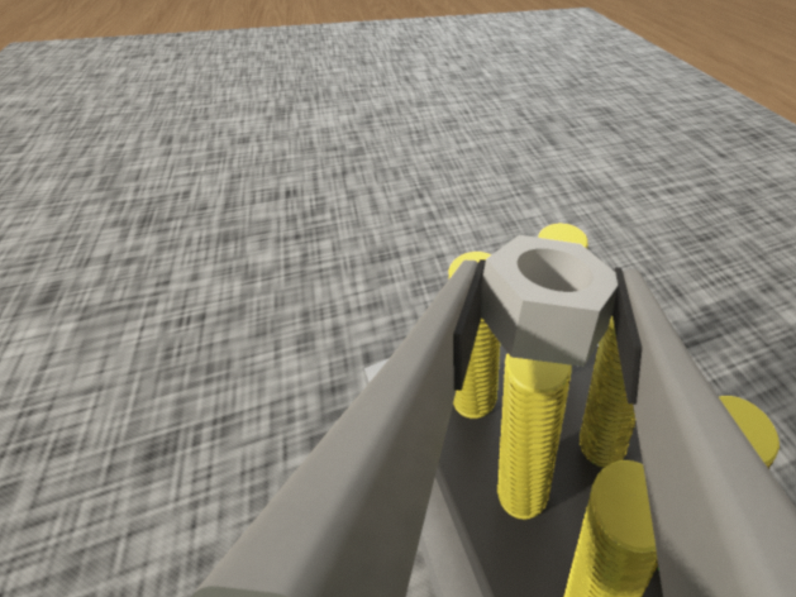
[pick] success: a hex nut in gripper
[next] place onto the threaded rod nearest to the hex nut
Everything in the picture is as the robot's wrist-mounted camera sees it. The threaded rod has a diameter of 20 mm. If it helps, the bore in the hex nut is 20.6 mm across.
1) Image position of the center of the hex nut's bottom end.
[542, 321]
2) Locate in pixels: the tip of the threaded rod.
[538, 361]
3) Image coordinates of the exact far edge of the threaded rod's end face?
[541, 336]
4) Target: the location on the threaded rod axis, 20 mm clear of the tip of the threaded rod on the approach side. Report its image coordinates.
[544, 315]
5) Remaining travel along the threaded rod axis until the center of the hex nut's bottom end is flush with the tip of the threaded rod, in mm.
17 mm
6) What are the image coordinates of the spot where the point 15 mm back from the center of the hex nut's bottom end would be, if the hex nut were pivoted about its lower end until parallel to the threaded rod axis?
[547, 282]
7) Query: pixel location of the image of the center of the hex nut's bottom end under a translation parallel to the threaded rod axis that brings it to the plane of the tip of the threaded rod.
[538, 360]
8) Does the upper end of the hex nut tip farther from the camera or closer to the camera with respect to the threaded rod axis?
Farther
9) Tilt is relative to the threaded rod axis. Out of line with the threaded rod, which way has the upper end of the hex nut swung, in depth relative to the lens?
Away from the lens
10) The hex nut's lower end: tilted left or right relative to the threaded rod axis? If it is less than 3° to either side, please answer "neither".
Left
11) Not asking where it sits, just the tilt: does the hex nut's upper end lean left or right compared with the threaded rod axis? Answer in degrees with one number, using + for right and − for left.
5
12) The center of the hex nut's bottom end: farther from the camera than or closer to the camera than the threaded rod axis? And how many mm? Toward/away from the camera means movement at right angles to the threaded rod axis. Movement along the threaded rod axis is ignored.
0 mm
